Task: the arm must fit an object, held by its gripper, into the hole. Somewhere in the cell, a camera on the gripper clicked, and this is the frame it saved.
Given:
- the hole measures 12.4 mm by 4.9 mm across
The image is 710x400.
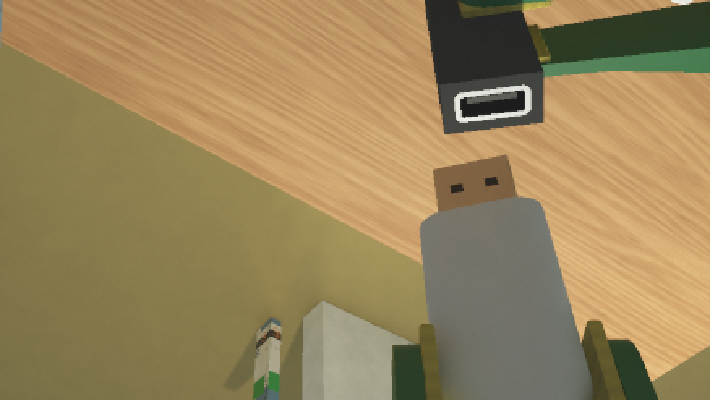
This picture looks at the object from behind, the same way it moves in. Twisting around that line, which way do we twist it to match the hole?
Clockwise.

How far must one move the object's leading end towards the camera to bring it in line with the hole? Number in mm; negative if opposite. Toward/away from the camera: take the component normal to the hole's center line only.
-8.3

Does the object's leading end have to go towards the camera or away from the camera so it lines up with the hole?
away
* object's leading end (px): (471, 171)
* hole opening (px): (492, 104)
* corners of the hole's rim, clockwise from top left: (459, 97), (524, 89), (525, 110), (461, 118)
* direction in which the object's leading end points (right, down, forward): [-0.02, -0.63, 0.78]
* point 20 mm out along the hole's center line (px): (509, 171)
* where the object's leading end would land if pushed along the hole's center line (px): (453, 76)
